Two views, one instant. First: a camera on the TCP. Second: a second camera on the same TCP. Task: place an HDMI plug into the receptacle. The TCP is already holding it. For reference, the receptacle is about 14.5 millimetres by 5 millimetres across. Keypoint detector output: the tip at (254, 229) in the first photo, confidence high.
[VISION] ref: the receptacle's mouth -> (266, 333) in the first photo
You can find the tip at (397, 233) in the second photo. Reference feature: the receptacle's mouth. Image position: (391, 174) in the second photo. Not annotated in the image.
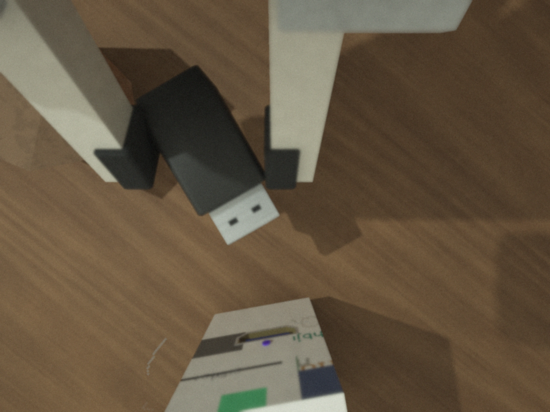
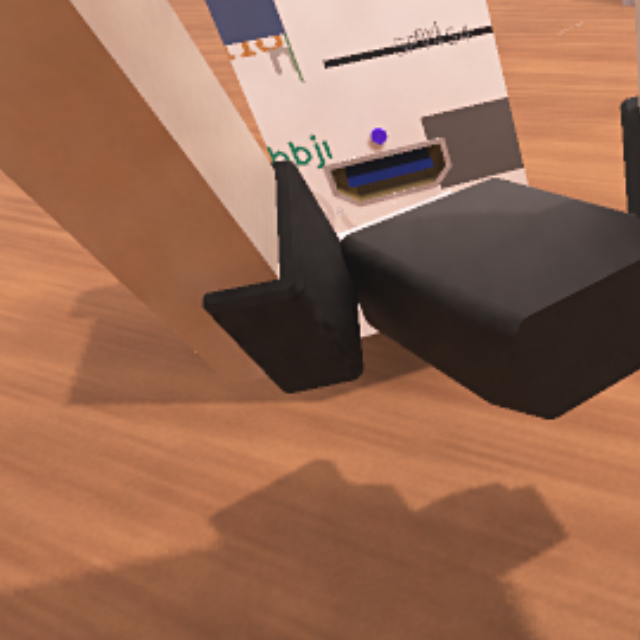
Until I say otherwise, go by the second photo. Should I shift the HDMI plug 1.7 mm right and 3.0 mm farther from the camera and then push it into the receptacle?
Not yet. Swing the HDMI plug's tail end 20° left and 5° farther from the camera, pivoting on its tip. Then make that move, and slide it straight in.

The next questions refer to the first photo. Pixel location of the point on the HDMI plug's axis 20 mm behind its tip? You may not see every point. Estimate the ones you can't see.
(211, 156)

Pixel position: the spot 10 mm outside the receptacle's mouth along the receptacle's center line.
(259, 295)

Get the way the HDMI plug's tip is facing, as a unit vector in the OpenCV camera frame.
[0.49, 0.86, 0.10]

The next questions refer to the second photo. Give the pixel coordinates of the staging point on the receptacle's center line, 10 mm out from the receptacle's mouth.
(401, 200)

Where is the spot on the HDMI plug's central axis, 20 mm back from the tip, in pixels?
(493, 275)

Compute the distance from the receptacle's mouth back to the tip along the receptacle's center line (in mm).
26.9

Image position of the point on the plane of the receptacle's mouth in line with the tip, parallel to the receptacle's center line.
(370, 156)

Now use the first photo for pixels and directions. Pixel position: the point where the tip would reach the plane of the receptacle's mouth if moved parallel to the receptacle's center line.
(273, 337)

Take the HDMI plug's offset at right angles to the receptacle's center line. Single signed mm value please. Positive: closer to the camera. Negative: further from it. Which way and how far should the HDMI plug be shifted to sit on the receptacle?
-3.1

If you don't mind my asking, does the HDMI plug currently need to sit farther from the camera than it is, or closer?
farther
